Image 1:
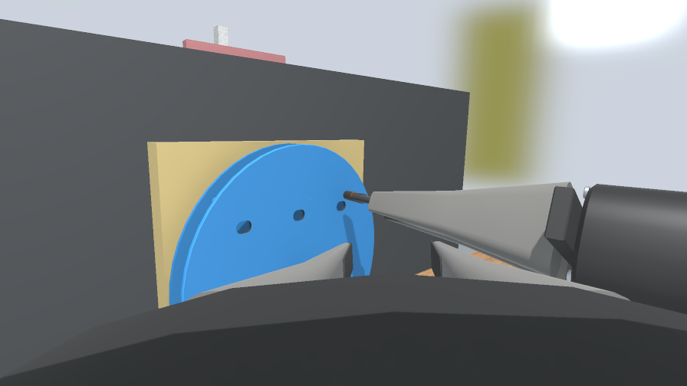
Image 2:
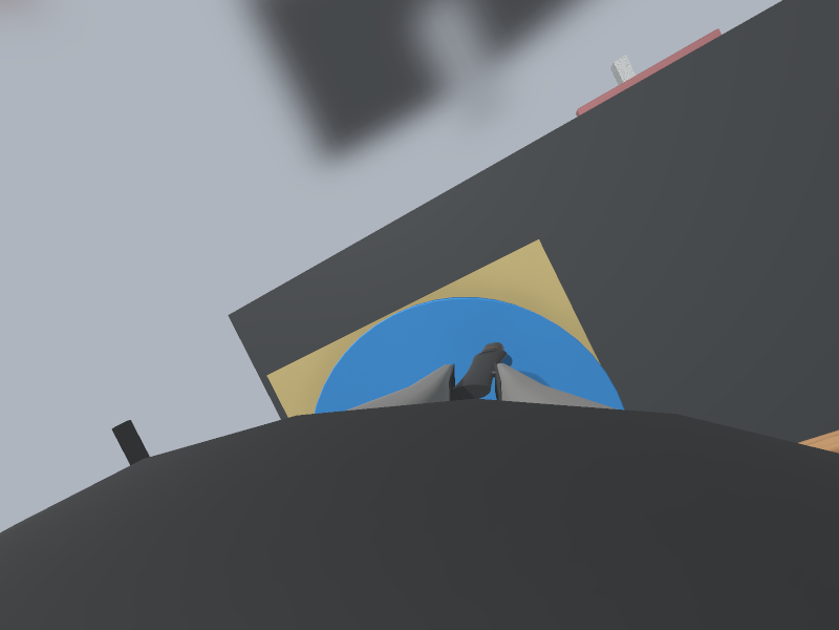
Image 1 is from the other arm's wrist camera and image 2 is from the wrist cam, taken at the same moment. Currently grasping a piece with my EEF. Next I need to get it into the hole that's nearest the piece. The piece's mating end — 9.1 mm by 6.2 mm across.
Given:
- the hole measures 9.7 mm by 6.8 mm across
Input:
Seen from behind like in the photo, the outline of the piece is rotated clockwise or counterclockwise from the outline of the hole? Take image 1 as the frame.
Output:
clockwise
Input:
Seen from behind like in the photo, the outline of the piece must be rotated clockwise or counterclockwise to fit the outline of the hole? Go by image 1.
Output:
counterclockwise
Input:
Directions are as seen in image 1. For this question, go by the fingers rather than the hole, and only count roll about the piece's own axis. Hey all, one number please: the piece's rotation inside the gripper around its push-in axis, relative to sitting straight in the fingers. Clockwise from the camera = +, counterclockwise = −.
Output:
-13°
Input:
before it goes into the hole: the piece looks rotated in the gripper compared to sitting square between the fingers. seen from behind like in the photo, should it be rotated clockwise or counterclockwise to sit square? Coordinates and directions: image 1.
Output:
clockwise
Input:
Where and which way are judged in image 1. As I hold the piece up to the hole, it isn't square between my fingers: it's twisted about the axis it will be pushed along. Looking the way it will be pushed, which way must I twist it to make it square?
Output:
Clockwise
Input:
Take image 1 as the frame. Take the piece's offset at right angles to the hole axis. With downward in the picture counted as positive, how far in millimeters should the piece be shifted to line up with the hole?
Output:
+8.2 mm
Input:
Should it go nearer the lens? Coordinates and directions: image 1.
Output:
No
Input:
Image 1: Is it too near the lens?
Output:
Yes
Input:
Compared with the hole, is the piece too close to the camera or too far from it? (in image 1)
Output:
Too close
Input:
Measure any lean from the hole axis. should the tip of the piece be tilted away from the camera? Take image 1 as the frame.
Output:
no
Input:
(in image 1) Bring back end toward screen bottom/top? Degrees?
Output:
Toward screen top, 3°
